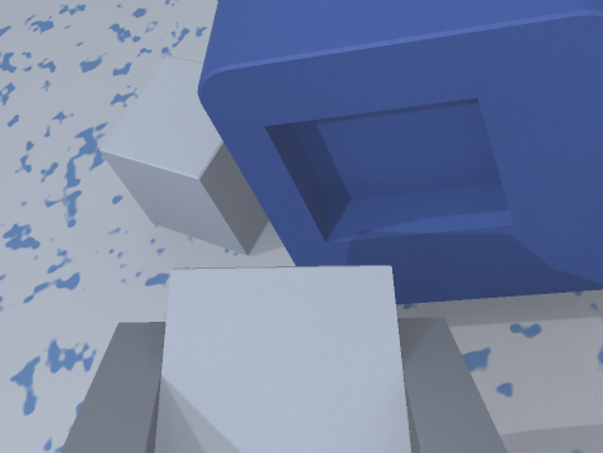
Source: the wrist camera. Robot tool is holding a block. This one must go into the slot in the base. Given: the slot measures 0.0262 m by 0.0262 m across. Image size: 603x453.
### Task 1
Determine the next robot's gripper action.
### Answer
Tilt the block's back end 7 degrees left, pivoting on its leading end. Turn it 19 degrees counterclockwise, as seen from its back end. Shift the block 12.4 mm right and 1.8 mm towards the camera. Then push it straight in.
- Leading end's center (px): (281, 316)
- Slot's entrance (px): (393, 177)
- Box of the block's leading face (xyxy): [170, 263, 391, 362]
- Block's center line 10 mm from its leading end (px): (282, 405)
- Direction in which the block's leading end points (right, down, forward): [-0.02, -0.70, 0.71]
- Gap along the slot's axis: 19.3 mm
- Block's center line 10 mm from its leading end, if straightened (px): (271, 404)
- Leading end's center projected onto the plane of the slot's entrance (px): (297, 178)
